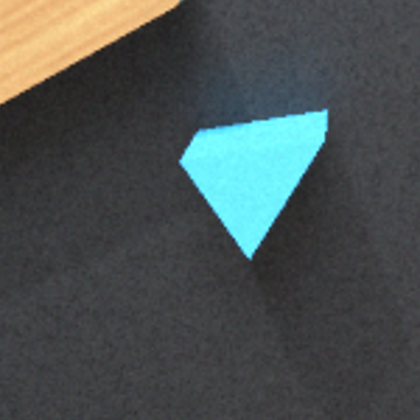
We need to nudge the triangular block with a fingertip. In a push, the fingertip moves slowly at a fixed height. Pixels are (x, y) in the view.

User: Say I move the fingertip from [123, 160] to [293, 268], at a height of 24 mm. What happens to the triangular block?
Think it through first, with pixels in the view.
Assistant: In the view, it goes mostly right.
The center of mass is at [256, 170]. Projected to the push's height, it's at [254, 176].
The push's line passes below the center of mass.
Pushing right, below the center of mass, turns it counterclockwise.
Answer: It slides, and turns counterclockwise by about 20° (seen from above).
